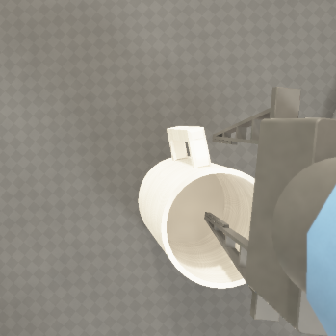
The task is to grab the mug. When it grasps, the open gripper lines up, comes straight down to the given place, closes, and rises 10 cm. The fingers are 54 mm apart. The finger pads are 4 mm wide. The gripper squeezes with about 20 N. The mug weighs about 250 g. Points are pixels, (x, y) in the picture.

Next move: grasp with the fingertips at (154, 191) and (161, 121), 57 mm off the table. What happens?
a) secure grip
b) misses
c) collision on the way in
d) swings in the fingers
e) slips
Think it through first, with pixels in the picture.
Way in: a finger hits the mug at (166, 204).
Answer: c
